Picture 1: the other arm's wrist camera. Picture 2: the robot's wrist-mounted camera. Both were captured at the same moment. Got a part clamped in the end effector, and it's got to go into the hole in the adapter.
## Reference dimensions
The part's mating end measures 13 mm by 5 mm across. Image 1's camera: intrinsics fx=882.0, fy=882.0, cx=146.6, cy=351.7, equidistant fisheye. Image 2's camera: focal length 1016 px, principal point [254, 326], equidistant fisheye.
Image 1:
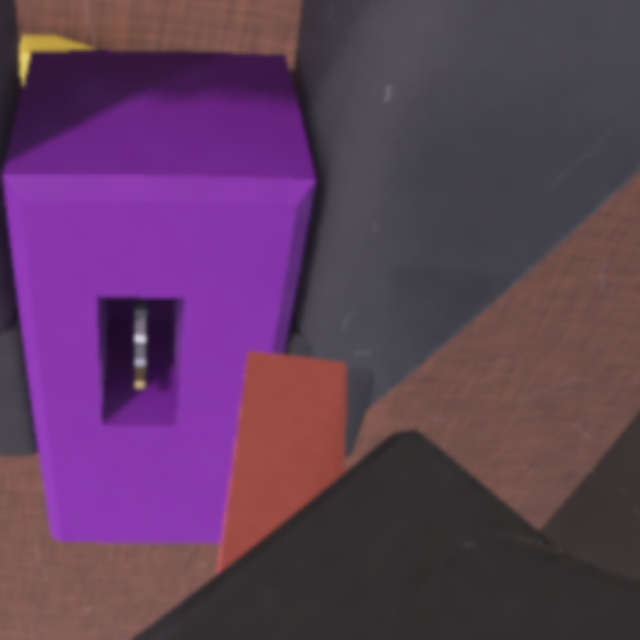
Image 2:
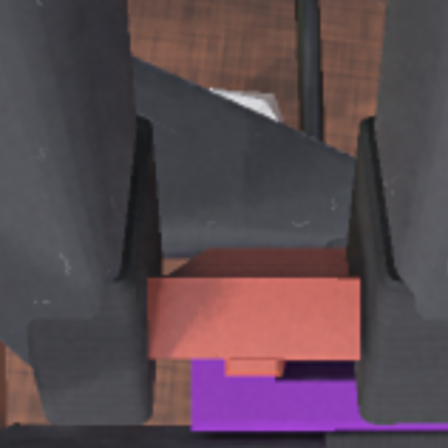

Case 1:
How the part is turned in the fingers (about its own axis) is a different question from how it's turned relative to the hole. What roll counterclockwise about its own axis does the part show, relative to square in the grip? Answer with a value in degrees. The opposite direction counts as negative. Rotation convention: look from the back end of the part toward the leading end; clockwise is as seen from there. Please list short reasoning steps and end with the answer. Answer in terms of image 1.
Across its leading end, its midline runs from [236, 432] to [324, 443]
Square in the fingers, that would run from [236, 432] to [324, 443]
So it's rolled about 0°
Answer: 0

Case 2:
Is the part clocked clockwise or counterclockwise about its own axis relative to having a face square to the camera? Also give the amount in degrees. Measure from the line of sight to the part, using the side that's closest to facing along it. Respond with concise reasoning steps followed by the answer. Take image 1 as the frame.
Across its leading end, its midline runs from [236, 432] to [324, 443]
Square to the camera, that would run from [235, 434] to [324, 441]
So it's rolled about 5° clockwise
Answer: 5 degrees clockwise

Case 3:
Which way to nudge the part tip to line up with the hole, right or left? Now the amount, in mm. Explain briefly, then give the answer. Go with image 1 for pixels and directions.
Leading end at [280, 438], hole at [139, 367]
Gap along the axis ≈ 10.9 mm
Pushed straight in, it lands at [264, 298]
Its miss has a component of 127.6 px right
Scale that way ≈ 15.08 px/mm
Offset = 127.6 / 15.08 = 8.5 mm
Answer: 8.5 mm left

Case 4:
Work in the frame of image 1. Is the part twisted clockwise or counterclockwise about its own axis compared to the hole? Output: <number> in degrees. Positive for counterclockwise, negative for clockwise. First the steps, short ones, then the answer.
Across its leading end, its midline runs from [236, 432] to [324, 443]
Matched to the hole, that would run from [236, 432] to [324, 443]
So it's rolled about 0°
Answer: 0

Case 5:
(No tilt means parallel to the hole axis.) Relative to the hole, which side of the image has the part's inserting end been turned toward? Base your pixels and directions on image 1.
Right

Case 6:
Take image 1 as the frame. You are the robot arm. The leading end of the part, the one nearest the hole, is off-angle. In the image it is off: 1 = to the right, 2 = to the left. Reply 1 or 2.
1

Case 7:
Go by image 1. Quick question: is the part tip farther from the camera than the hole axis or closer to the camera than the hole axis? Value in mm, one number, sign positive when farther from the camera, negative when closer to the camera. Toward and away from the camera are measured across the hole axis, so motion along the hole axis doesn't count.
-6.1

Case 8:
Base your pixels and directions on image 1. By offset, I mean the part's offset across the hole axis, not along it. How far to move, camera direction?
6.1 mm away from the camera.

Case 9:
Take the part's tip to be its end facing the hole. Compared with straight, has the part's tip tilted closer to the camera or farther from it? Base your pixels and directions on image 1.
Farther from the camera.

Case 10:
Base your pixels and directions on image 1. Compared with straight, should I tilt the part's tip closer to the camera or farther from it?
Closer to the camera.
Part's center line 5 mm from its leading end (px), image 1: [274, 508]
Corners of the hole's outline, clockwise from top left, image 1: [96, 296], [185, 297], [176, 426], [101, 425]
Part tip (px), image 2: [278, 274]
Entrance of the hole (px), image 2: [339, 354]
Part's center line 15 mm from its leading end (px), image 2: [266, 295]
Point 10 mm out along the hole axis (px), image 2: [350, 357]
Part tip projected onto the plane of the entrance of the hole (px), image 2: [274, 279]

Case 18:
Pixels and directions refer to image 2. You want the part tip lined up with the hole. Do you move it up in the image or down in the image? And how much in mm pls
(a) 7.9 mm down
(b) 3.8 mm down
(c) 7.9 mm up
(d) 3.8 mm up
a

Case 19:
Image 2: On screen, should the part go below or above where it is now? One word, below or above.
below

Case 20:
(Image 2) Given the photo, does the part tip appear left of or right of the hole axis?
Left
